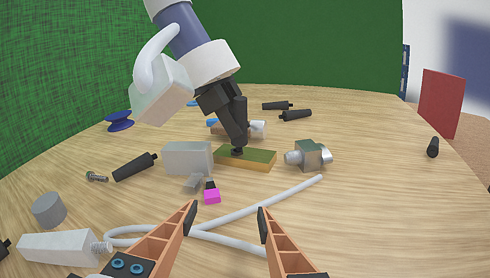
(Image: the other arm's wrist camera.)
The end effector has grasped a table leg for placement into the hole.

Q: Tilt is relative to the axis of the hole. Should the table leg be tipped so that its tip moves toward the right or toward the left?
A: Its tip should move toward the right.

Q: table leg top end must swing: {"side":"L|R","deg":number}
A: {"side":"L","deg":5}

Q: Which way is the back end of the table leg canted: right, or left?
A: It's canted right.

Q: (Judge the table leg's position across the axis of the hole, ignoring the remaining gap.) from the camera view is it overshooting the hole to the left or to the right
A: to the right

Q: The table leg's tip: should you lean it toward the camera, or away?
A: toward
